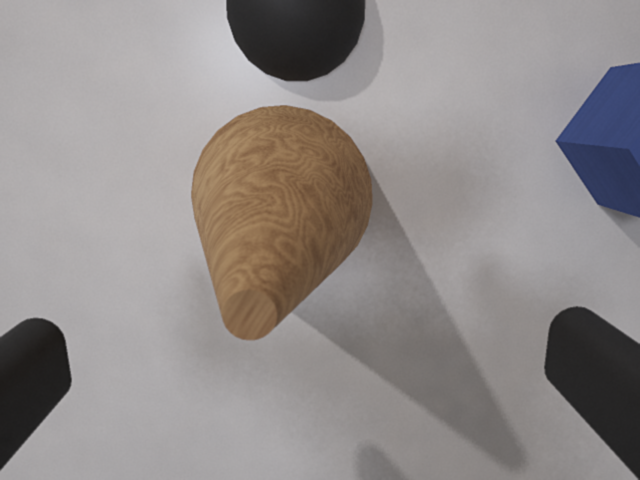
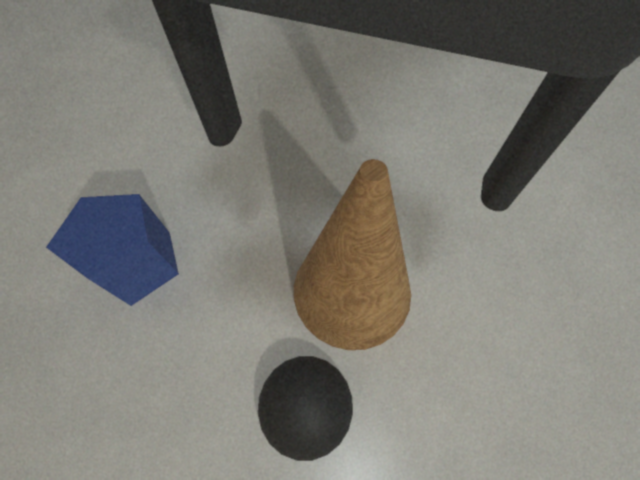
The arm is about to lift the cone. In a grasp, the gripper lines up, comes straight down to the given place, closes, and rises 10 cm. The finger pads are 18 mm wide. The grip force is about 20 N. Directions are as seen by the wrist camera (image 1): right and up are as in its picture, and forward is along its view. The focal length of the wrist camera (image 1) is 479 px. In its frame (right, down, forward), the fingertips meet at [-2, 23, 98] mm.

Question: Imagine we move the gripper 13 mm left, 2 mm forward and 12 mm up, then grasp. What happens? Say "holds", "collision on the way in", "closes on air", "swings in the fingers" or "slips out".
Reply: holds

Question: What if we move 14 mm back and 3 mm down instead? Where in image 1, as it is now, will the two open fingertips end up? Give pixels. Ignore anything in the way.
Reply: [27, 395] and [582, 381]

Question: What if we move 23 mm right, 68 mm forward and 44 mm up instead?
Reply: [239, 180] and [518, 177]

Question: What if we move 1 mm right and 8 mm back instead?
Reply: [50, 369] and [568, 357]

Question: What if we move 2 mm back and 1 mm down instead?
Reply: [65, 367] and [549, 356]

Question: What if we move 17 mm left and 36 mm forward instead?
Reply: [77, 326] and [425, 318]

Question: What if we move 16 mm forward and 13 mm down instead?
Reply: [105, 394] and [513, 384]
